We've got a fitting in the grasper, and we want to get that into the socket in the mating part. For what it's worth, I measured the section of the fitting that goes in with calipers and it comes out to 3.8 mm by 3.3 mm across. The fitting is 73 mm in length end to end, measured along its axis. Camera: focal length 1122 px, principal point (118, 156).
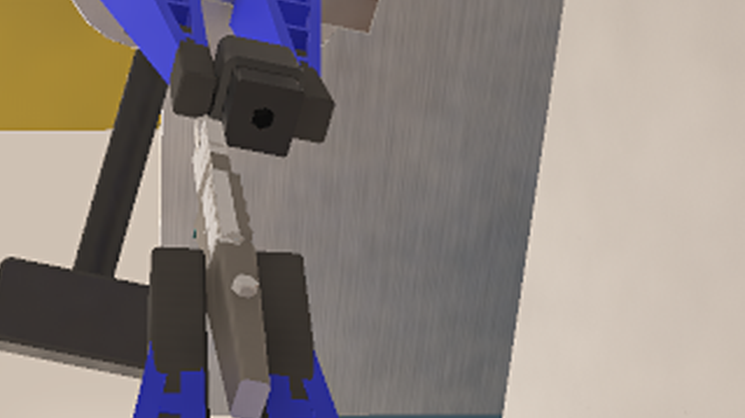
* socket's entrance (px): (263, 118)
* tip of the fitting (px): (204, 124)
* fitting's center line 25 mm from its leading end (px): (215, 193)
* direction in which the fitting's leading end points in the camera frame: [0.01, -0.42, 0.91]
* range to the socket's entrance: 19.0 cm
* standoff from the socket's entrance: 6 mm
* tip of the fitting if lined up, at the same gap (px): (267, 130)
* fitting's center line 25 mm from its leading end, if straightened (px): (217, 183)
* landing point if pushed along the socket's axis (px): (202, 112)

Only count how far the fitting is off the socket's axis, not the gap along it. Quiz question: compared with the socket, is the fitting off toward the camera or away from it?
Toward it

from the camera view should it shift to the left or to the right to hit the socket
to the right

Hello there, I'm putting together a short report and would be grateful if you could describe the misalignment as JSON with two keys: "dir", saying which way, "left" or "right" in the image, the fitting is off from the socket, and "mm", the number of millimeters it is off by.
{"dir": "left", "mm": 10}

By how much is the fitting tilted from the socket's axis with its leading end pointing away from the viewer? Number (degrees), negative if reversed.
-3

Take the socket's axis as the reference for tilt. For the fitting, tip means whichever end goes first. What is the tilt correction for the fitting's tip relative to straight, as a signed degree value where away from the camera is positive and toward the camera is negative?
+3°

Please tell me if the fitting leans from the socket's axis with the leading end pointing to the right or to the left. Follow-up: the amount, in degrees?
1° right
